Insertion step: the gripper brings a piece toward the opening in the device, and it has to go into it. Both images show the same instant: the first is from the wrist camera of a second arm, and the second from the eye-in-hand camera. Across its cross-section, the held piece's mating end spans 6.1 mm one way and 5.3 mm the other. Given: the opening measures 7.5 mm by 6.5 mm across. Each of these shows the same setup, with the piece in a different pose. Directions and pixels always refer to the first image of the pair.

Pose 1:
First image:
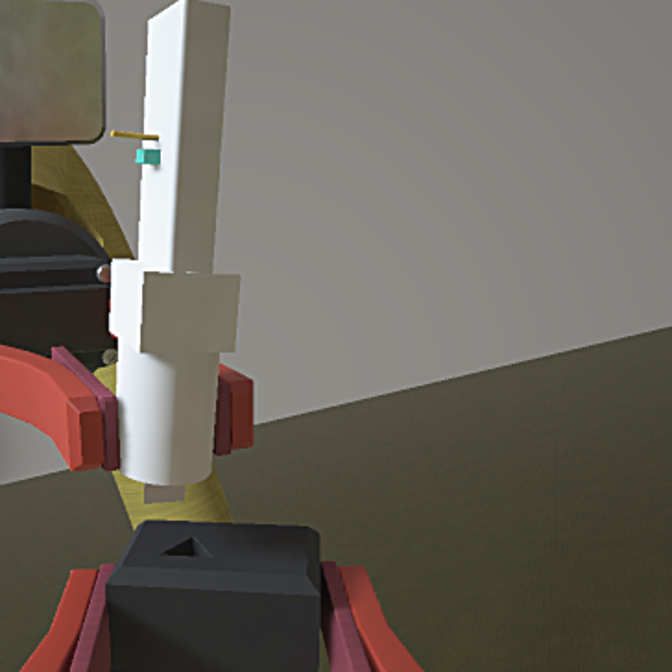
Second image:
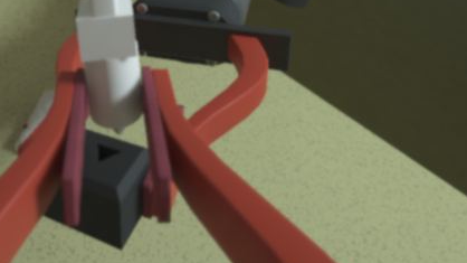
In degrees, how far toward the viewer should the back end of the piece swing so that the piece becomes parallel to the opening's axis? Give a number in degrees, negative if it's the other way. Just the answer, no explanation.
-1
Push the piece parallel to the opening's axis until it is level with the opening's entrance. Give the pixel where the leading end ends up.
(162, 550)
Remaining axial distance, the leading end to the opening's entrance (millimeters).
8 mm

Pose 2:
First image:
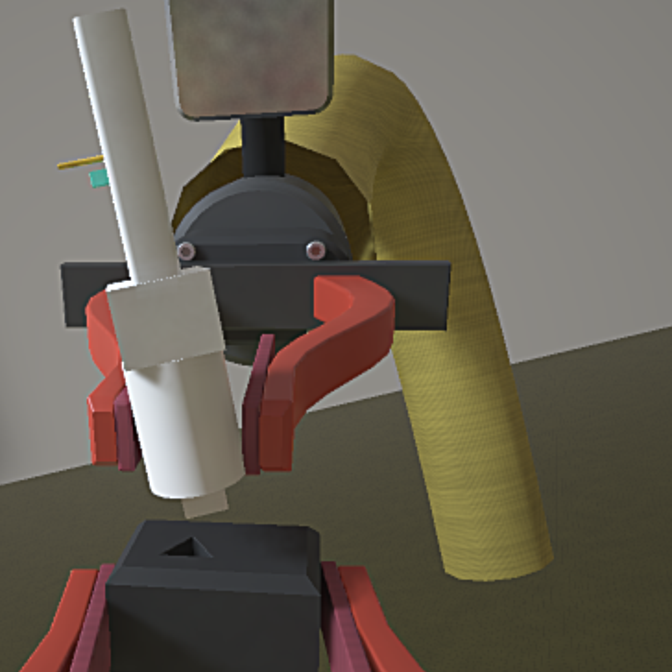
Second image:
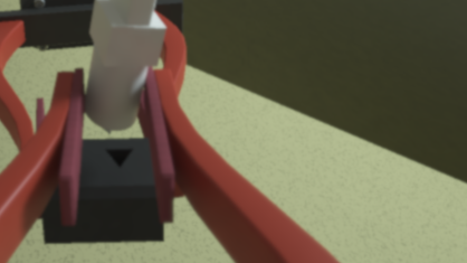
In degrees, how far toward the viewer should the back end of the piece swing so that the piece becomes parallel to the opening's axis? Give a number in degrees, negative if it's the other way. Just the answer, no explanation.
2
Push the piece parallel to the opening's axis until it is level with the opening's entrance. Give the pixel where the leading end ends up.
(206, 557)
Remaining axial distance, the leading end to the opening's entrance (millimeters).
7 mm
